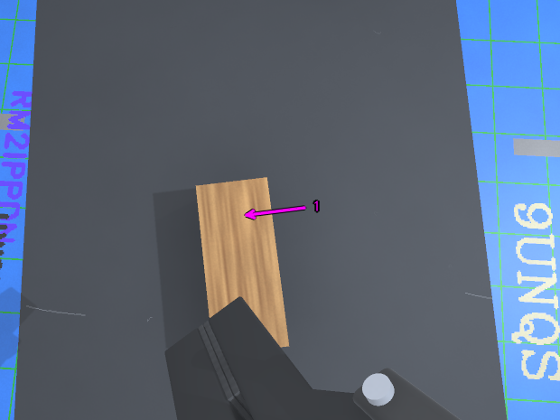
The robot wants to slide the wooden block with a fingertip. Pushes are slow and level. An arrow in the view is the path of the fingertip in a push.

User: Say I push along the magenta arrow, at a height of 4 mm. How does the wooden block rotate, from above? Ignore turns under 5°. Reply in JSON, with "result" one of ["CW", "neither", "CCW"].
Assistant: {"result": "CCW"}
